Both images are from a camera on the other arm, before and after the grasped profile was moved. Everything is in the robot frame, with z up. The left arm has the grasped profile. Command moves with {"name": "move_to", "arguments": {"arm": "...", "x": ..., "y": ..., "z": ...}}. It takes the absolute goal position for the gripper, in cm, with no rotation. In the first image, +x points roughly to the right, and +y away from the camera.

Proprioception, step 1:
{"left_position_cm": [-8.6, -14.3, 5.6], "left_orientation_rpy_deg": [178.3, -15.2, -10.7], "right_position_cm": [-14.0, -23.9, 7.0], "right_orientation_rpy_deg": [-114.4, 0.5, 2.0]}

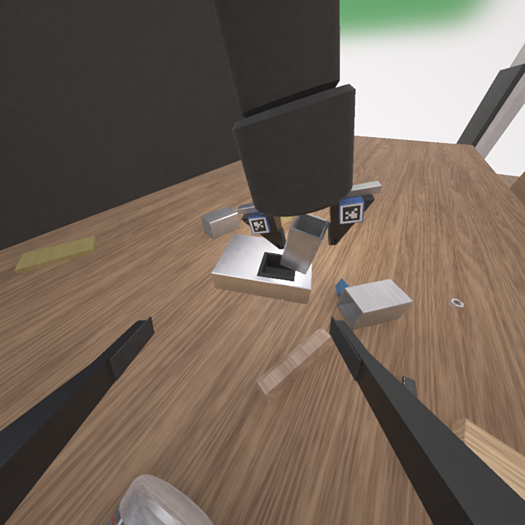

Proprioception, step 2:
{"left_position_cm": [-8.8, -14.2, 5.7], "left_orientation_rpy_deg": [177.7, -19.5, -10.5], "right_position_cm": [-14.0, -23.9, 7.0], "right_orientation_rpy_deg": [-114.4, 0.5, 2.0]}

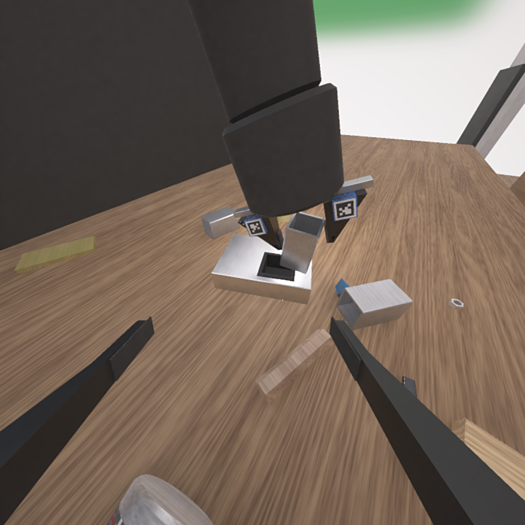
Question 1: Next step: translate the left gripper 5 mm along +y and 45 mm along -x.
{"name": "move_to", "arguments": {"arm": "left", "x": -13.3, "y": -13.7, "z": 5.7}}

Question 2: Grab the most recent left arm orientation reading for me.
[177.7, -19.5, -10.5]
